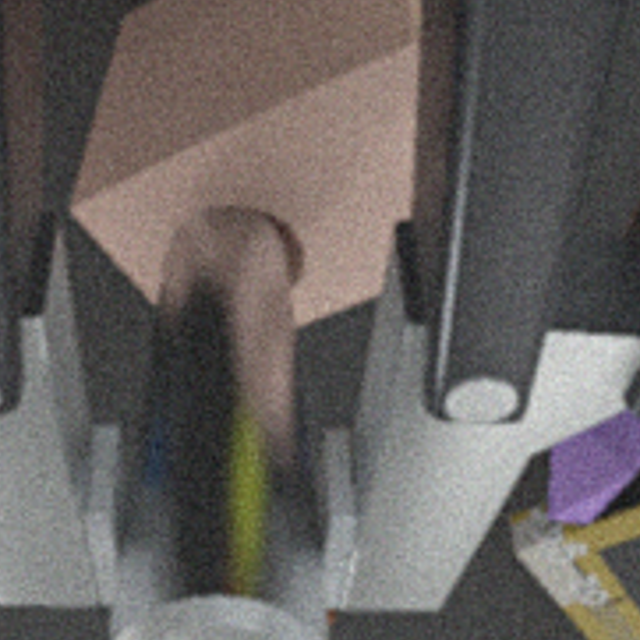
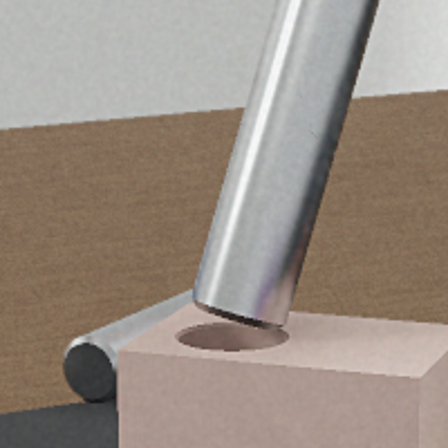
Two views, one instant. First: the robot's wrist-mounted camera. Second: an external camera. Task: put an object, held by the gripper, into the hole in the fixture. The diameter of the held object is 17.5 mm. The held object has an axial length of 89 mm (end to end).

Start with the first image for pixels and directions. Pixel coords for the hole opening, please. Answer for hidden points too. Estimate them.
x=239, y=262
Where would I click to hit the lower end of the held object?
x=225, y=259
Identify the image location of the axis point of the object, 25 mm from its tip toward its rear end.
x=224, y=332
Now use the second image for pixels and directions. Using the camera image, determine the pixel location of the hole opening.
x=232, y=336
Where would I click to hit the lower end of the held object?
x=236, y=318
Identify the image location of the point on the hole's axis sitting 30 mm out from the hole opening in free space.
x=232, y=168
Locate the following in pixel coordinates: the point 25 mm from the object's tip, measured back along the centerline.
x=275, y=182
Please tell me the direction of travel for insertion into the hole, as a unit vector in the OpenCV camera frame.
[0.01, 0.97, 0.26]
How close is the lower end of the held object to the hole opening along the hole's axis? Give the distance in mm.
2 mm
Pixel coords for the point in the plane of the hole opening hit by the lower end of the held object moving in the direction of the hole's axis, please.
x=236, y=332
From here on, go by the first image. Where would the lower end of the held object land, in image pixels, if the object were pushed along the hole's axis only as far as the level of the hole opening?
x=226, y=248
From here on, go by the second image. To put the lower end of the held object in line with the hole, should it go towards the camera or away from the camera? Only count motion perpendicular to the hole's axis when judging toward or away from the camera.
towards
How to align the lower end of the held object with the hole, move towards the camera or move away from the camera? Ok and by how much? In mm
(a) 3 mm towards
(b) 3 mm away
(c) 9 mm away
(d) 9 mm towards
a
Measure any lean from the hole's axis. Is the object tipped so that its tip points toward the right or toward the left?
Its tip points toward the left.
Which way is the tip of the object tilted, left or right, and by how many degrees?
Left, 16 degrees
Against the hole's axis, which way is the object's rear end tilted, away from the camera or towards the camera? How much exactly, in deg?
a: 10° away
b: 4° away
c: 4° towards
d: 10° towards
a
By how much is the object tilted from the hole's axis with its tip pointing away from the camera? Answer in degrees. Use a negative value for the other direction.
-10
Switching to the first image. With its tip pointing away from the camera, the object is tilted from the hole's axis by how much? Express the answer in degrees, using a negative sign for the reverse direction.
19
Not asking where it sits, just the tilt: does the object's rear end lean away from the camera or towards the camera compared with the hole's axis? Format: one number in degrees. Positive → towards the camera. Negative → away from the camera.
19
